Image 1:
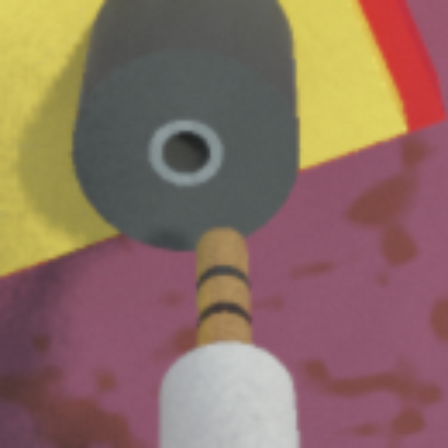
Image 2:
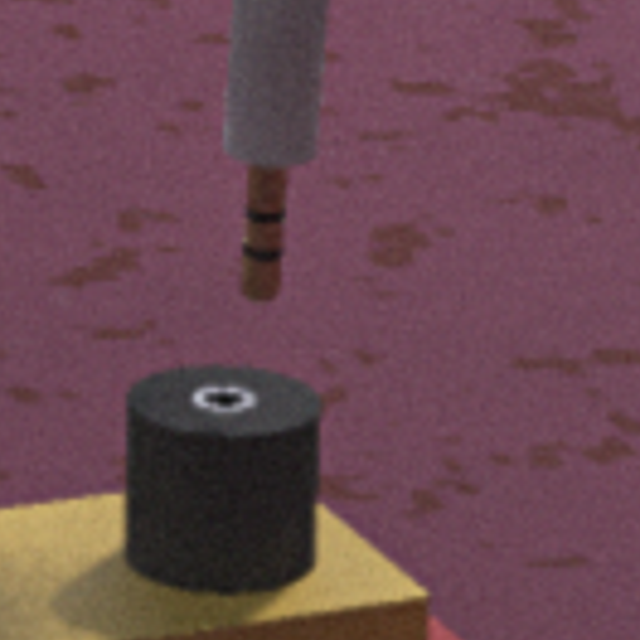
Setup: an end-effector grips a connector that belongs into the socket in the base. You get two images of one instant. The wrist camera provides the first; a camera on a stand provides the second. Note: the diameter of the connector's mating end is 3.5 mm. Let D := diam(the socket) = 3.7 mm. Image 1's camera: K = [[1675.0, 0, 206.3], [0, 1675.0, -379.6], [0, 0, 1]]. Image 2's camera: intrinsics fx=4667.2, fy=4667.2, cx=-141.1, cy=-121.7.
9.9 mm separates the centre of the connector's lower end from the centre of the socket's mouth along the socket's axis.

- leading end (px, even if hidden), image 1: [221, 244]
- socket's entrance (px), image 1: [185, 152]
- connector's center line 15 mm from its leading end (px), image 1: [227, 409]
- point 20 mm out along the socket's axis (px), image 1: [175, 331]
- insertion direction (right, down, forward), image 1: [0.02, -0.26, 0.96]
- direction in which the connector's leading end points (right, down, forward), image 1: [-0.02, -0.32, 0.95]
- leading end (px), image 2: [259, 297]
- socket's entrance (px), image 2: [224, 399]
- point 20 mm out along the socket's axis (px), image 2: [229, 185]
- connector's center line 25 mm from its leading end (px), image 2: [278, 30]
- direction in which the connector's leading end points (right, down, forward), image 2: [-0.04, 0.95, 0.31]
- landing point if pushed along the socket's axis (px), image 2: [256, 403]
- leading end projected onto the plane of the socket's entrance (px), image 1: [223, 162]
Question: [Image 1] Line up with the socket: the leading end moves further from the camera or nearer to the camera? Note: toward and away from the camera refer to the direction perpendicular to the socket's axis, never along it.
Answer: nearer
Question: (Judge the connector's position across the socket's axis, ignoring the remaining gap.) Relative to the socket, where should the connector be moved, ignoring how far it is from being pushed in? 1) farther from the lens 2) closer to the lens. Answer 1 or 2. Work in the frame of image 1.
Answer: 2
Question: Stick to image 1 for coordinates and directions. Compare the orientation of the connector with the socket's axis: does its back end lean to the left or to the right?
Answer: right
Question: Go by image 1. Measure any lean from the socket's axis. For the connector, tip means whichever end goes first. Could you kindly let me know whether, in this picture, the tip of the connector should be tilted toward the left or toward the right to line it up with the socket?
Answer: The tip should be tilted toward the right.
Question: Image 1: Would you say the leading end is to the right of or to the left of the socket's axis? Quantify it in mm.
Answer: right, 2.8 mm
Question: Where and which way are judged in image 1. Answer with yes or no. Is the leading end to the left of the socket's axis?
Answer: no
